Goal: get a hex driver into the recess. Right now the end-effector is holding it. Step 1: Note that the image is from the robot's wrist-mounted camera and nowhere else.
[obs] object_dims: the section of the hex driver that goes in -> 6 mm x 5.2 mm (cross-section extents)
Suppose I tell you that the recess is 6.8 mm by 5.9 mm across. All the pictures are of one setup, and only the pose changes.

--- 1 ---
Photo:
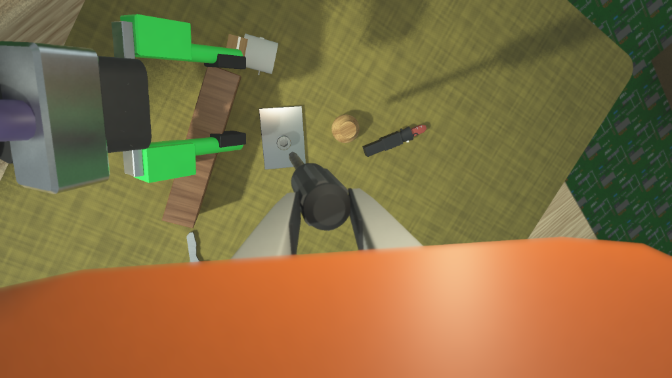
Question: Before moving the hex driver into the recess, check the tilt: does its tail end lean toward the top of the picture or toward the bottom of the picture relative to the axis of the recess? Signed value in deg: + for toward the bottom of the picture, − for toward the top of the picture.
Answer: 0.0
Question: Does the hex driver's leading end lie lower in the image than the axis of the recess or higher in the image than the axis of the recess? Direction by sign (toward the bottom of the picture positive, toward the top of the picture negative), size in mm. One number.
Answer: -0.3
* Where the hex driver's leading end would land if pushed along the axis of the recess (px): [284, 142]

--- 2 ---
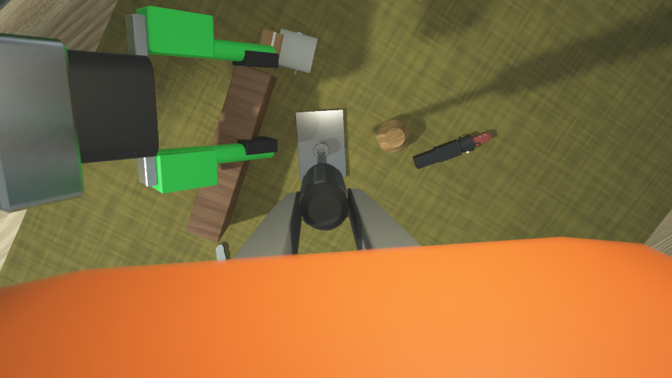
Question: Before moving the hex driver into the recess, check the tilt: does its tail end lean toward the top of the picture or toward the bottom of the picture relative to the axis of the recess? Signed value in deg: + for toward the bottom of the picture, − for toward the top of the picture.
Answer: 0.0
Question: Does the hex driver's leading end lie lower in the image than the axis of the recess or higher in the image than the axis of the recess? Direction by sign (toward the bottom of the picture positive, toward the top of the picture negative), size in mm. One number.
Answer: 0.0
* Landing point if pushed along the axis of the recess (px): [321, 151]

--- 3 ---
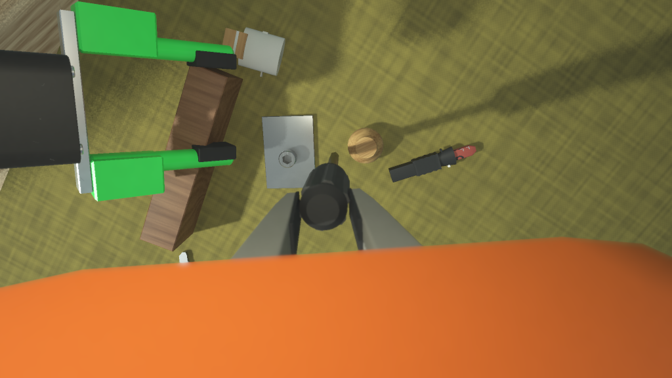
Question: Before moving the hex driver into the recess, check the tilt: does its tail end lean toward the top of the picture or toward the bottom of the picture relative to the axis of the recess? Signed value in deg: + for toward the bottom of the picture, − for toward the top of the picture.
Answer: 0.0
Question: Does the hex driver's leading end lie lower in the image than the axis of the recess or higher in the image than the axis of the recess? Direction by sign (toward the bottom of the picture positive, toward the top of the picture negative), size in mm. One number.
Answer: -3.0
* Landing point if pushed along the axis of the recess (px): [334, 155]

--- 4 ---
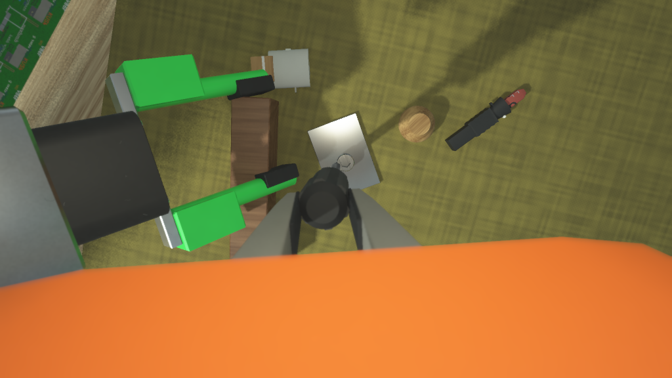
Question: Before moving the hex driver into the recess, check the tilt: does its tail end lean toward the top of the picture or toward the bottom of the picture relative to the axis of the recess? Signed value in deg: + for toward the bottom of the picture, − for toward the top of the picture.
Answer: 1.0
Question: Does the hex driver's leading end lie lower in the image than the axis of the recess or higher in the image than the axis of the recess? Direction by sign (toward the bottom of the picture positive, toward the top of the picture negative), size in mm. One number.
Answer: 2.4
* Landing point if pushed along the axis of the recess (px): [336, 166]

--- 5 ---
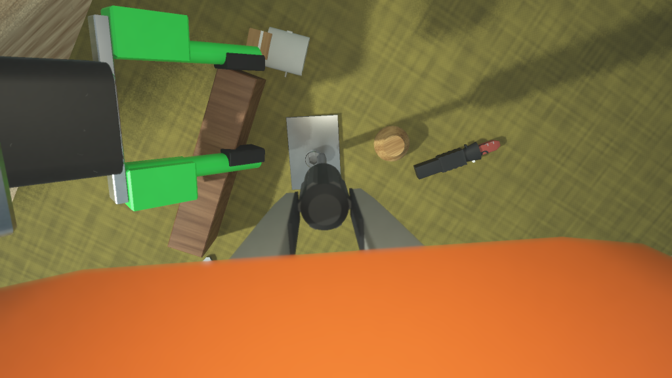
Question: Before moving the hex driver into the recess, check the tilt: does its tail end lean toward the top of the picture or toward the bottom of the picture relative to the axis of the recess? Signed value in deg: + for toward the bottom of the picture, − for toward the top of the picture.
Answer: -1.3
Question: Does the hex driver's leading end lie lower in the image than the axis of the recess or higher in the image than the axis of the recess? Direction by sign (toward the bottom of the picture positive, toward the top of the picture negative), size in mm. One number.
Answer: -2.7
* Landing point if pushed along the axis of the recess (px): [321, 155]

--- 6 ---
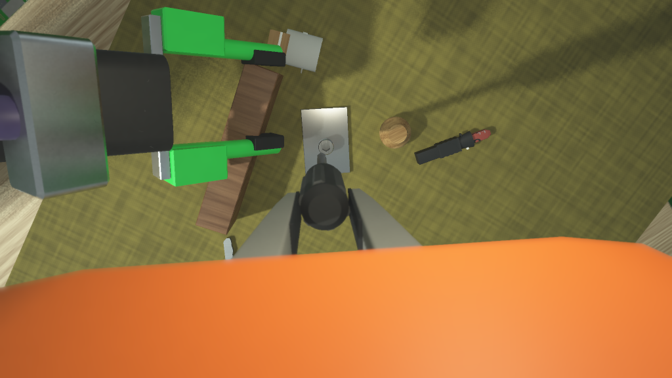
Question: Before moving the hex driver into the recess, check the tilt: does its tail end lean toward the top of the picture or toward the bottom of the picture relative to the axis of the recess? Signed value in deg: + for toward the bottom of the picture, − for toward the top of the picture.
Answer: 0.0
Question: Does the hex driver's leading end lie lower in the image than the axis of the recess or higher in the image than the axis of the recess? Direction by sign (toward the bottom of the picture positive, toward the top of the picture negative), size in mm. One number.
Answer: 1.4
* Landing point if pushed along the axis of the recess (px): [321, 149]

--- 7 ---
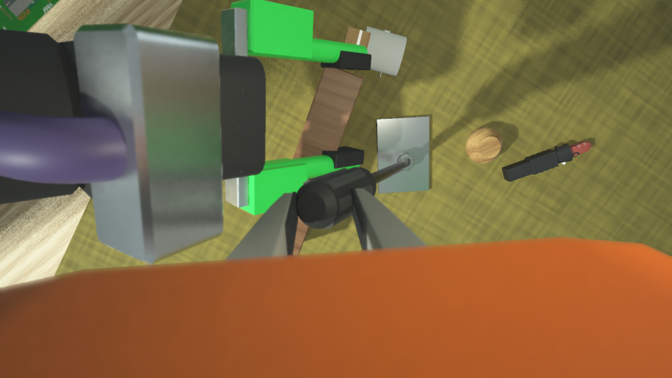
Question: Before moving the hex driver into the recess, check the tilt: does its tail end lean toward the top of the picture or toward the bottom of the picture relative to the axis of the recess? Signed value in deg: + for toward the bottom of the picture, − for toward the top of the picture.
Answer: -2.3
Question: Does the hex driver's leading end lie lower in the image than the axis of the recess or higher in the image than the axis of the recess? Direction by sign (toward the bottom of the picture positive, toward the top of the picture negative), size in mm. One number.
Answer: 1.1
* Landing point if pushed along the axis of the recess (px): [399, 164]

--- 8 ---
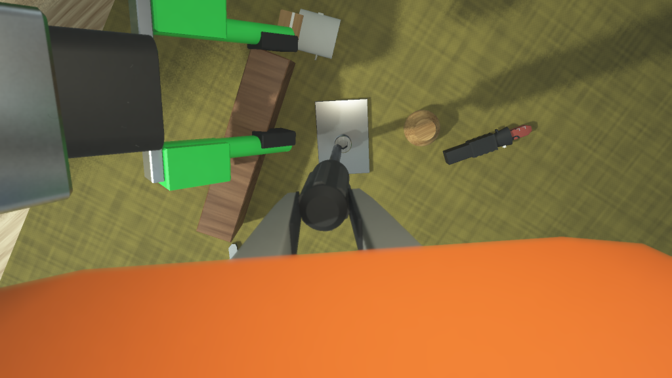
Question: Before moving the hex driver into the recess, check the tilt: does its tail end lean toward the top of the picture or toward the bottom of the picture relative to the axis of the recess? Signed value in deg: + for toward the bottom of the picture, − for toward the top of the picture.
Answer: 1.9
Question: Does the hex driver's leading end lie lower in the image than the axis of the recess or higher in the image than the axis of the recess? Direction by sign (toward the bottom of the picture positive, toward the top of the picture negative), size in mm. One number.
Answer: 2.1
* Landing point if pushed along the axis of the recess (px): [337, 147]
